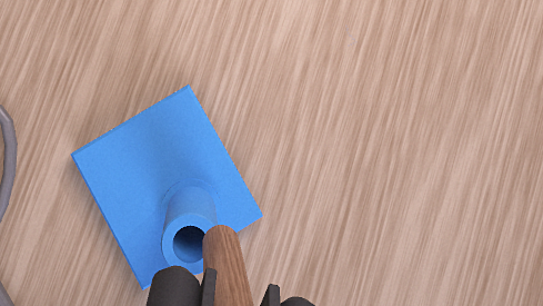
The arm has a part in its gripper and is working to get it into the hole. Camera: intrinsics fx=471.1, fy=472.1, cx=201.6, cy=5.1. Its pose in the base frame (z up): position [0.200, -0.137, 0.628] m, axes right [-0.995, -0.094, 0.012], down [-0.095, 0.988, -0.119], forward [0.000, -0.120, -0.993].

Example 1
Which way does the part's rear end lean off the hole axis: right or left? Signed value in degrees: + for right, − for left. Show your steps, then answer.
Tip at (220, 242)
20 mm back along its center line: (225, 282)
If it were straight, that would be at (225, 280)
The difference has a component of 0.2 px left
At about 4.92 px/mm, that's 0.2 / 4.92 = 0.0 mm
Its rear end leans asin(0.0 / 20) = 0° that way
Answer: 0
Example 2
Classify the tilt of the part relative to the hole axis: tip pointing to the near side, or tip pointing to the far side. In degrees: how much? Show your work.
Tip at (220, 242)
20 mm back along its center line: (225, 282)
If it were straight, that would be at (225, 280)
The difference has a component of 2.1 px to the far side
At about 5.24 px/mm, that's 2.1 / 5.24 = 0.4 mm
Its rear end leans asin(0.4 / 20) = 1° that way, so its tip points to the near side
Answer: Near side, 1 degree
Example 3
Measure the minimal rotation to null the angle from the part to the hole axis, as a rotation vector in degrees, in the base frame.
[1, 0, 0]
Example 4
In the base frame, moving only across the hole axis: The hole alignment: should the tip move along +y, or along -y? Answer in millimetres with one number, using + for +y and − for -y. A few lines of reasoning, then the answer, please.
Move right ≈ -7.7 mm, along [-0.99, -0.14, 0.00]
Move to the far side ≈ 2.9 mm, along [-0.14, 0.99, 0.00]
y: -7.7 × -0.14 + 2.9 × 0.99 = 3.9 mm
Answer: 3.9
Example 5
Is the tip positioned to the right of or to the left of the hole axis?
Right
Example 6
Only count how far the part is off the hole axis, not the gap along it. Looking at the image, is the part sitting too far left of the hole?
No
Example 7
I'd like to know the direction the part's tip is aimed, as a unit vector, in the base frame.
[0.00, -0.02, -1.00]
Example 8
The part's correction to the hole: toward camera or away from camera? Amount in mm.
Away from camera, 2.9 mm.
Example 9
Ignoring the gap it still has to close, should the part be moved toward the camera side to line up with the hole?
No
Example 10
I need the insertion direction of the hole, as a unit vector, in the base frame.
[0.00, 0.00, -1.00]
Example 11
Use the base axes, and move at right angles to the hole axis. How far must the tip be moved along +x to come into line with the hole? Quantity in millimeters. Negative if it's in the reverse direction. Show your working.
Move right ≈ -7.7 mm, along [-0.99, -0.14, 0.00]
Move to the far side ≈ 2.9 mm, along [-0.14, 0.99, 0.00]
x: -7.7 × -0.99 + 2.9 × -0.14 = 7.2 mm
Answer: 7.2
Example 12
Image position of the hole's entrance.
(190, 244)
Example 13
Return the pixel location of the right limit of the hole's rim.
(208, 243)
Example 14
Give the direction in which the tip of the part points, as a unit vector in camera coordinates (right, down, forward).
[-0.01, 0.10, 0.99]
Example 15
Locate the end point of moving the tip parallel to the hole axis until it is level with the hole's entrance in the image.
(219, 231)
